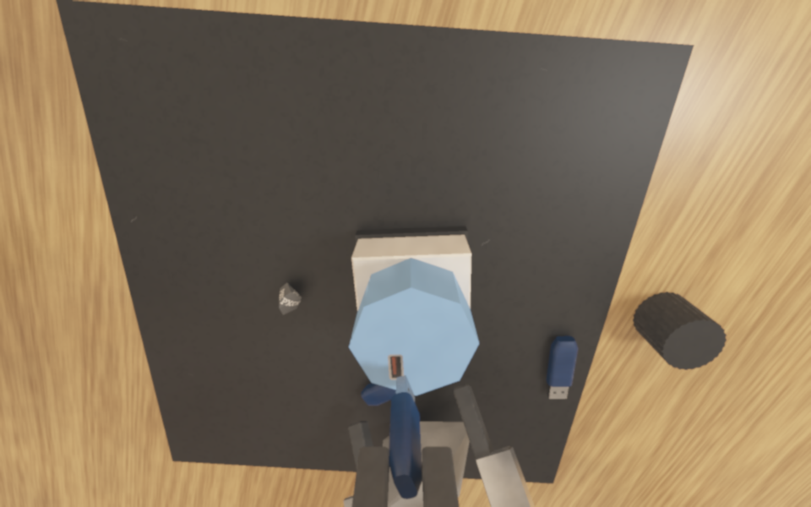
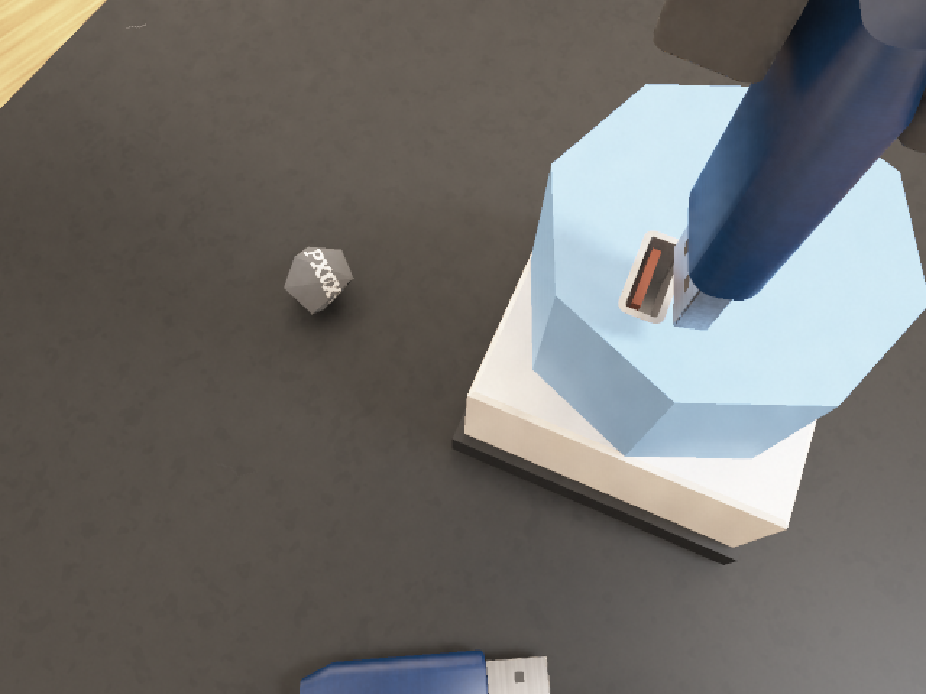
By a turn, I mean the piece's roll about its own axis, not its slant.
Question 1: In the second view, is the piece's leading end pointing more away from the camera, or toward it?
away

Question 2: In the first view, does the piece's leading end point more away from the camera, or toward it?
away

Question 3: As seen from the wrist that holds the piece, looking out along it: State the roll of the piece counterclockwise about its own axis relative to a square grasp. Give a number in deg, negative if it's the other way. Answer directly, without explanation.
19
